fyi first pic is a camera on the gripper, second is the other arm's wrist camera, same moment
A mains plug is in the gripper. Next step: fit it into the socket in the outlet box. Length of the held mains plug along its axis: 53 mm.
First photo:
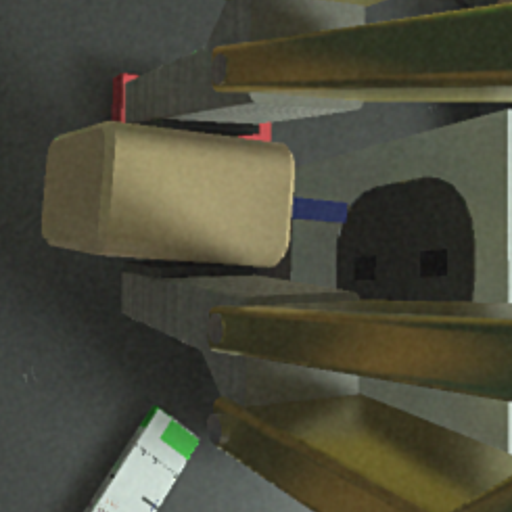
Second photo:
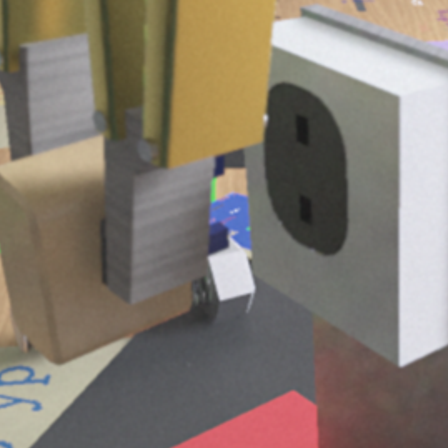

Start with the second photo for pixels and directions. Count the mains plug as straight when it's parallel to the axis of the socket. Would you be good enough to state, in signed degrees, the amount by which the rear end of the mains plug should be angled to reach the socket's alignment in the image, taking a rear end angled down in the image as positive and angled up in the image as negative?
-3°
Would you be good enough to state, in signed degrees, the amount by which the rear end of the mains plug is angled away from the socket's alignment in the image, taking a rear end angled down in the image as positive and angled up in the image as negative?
+3°
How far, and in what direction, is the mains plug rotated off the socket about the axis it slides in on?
7 degrees clockwise
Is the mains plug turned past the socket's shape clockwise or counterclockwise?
clockwise
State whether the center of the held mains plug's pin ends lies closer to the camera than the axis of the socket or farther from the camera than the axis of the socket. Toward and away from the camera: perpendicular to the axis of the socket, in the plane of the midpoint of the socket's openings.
Farther
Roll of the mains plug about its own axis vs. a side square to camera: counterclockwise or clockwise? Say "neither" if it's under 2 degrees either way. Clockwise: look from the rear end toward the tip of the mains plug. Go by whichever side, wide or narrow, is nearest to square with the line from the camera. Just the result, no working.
Clockwise
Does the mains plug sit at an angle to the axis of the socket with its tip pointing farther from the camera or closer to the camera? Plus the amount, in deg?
Closer, 1 degree
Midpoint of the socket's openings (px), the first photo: [397, 265]
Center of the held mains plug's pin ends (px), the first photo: [311, 212]
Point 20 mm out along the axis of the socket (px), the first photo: [317, 258]
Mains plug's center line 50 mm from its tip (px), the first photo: [82, 189]
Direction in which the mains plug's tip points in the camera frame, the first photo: [0.93, 0.08, 0.35]
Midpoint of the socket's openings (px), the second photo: [304, 170]
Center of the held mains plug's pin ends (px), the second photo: [223, 197]
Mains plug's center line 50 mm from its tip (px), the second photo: [31, 268]
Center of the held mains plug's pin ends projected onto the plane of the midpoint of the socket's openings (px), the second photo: [281, 180]
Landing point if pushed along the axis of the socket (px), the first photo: [379, 219]
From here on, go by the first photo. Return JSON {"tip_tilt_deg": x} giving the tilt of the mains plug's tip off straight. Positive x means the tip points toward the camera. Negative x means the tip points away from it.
{"tip_tilt_deg": 3}
